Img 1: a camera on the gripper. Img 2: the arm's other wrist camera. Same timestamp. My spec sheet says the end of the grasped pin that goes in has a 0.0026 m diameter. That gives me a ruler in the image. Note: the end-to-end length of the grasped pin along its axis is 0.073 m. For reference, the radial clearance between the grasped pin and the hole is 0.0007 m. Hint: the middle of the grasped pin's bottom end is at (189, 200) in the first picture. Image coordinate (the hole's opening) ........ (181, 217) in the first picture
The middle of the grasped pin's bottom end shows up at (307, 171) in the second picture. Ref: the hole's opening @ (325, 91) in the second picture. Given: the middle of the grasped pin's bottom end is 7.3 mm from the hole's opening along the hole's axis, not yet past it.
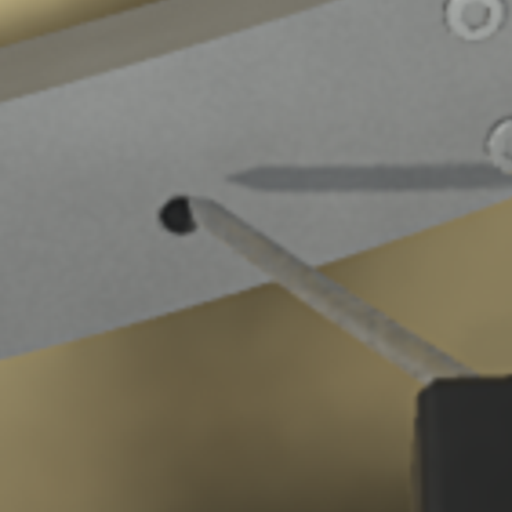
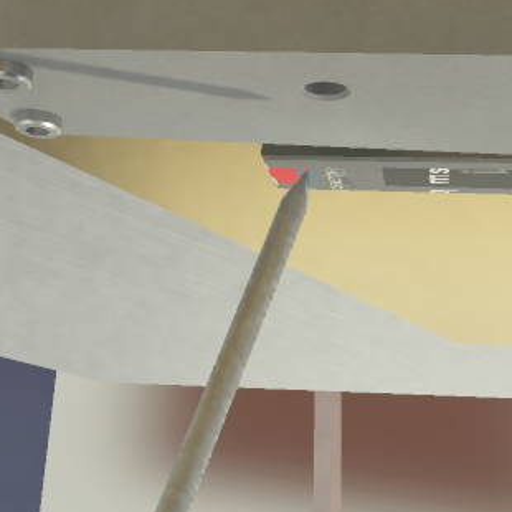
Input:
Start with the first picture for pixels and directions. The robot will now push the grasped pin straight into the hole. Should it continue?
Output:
Not yet. Tilt the grasped pin's tail end 19° left and 3° towards the camera, pivoting on its tip. Shift the grasped pin 1.0 mm left and 4.0 mm away from the camera. Then guide it straight in.
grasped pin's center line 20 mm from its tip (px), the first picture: (285, 268)
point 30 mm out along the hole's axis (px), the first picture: (203, 333)
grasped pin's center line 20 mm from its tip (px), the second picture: (235, 352)
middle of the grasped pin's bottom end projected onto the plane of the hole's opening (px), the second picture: (308, 105)
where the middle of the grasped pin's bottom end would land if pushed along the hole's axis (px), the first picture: (184, 177)

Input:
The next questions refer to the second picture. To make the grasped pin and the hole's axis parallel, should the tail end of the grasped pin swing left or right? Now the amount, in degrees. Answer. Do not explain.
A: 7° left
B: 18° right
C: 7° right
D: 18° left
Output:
B

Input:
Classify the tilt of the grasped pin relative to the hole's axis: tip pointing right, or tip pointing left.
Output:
right

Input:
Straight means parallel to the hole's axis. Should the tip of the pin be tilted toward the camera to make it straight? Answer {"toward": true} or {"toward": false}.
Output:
{"toward": true}

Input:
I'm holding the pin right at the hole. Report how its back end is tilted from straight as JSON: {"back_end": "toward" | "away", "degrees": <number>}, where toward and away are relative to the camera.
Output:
{"back_end": "toward", "degrees": 6}
